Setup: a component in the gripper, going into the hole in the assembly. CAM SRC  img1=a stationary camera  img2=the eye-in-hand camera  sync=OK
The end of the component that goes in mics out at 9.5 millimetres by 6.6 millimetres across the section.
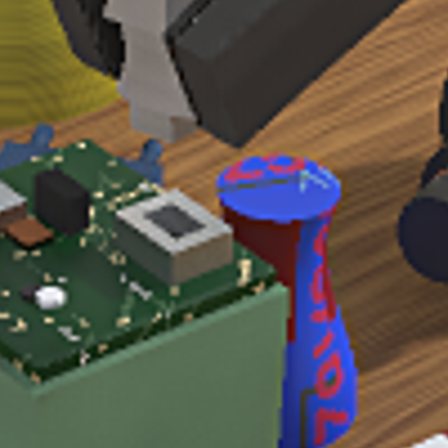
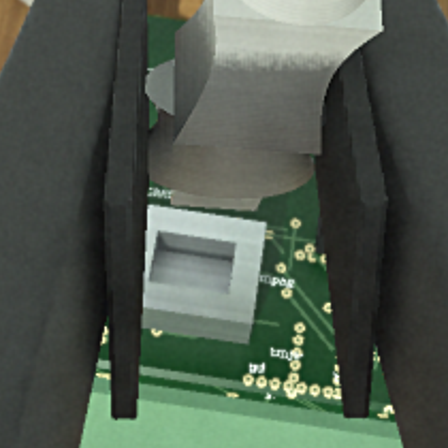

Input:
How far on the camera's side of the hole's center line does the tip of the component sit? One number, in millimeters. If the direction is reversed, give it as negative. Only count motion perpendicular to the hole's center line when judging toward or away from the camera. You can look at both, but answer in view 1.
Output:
0.3

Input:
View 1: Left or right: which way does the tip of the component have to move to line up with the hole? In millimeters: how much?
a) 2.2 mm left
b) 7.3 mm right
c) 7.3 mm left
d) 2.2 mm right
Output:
d

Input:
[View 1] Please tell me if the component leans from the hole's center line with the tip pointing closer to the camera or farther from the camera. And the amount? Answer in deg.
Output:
5° closer

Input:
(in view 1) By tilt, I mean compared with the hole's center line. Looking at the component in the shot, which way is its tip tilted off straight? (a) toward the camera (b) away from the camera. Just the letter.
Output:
a

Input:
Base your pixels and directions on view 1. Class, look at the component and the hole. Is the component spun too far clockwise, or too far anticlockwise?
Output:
anticlockwise

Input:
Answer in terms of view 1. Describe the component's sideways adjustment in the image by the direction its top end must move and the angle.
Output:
Right, 4°
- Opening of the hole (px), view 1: (174, 221)
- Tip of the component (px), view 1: (164, 130)
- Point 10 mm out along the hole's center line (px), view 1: (176, 169)
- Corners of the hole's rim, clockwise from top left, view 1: (141, 214), (172, 202), (207, 227), (175, 239)
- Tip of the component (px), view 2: (213, 182)
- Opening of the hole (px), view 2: (192, 262)
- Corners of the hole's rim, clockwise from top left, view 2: (157, 230), (236, 242), (228, 294), (148, 281)
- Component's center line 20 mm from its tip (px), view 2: (246, 94)
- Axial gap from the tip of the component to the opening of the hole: 17.5 mm
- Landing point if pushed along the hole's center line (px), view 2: (204, 249)
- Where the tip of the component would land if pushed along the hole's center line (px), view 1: (161, 221)
